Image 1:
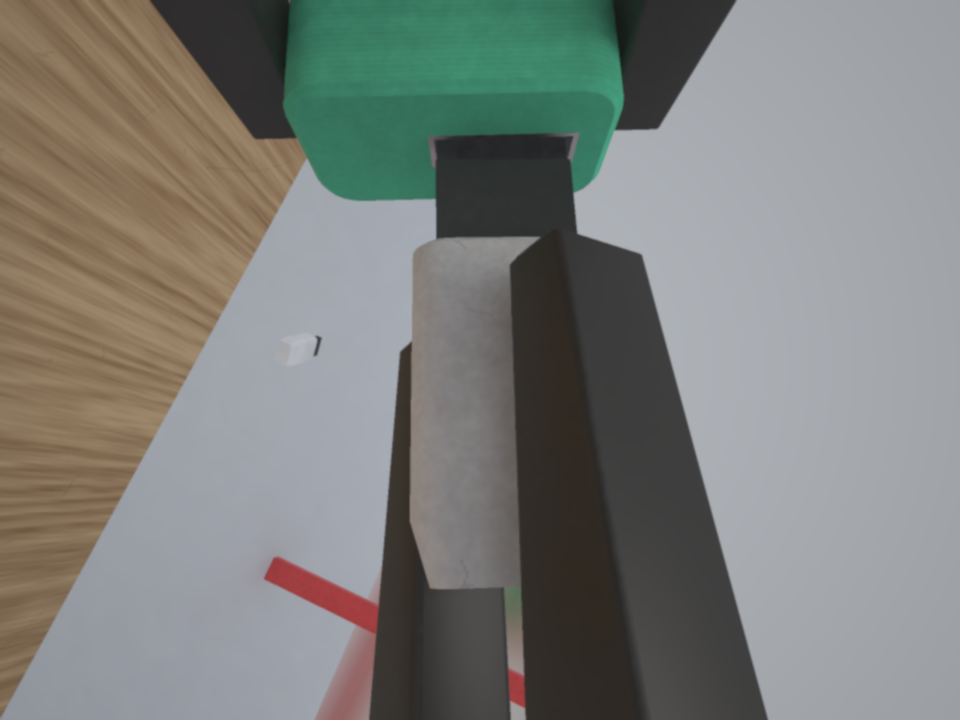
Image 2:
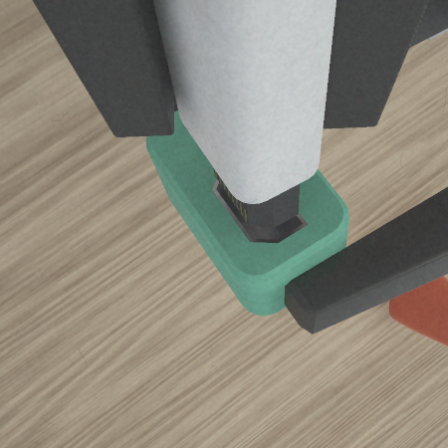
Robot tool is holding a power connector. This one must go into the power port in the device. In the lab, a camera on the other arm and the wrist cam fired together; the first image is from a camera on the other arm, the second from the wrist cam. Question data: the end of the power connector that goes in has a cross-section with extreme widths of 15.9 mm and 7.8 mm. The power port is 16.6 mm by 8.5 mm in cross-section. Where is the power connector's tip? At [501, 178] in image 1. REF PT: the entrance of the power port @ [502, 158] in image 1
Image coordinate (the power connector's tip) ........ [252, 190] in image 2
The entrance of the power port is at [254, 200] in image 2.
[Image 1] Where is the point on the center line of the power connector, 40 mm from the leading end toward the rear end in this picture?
[517, 509]
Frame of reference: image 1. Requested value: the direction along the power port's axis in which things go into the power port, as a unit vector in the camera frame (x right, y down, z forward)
[-0.03, -0.97, 0.24]
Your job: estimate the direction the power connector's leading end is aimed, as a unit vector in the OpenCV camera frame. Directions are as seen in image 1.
[-0.03, -0.95, 0.31]
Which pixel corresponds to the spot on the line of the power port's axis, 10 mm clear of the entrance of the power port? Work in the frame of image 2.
[248, 164]
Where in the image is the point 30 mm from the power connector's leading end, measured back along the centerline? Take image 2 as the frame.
[240, 30]
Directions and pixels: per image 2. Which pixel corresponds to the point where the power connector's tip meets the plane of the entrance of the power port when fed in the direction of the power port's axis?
[254, 199]
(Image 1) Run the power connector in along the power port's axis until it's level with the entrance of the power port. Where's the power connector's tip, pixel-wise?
[500, 159]
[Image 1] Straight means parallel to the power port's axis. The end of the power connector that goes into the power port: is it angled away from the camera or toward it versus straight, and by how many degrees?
Away from the camera, 4°
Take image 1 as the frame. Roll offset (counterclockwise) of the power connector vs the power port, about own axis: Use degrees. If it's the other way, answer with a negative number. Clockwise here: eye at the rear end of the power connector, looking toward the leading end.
-1
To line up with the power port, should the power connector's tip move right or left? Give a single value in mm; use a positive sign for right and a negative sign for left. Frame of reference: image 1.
0
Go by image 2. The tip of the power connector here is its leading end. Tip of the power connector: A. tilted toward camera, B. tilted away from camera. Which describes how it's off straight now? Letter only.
A
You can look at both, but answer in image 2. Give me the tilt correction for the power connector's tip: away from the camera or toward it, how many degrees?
Away from the camera, 2°
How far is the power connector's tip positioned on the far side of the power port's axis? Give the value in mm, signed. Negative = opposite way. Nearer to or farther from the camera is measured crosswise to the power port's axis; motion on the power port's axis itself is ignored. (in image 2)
0
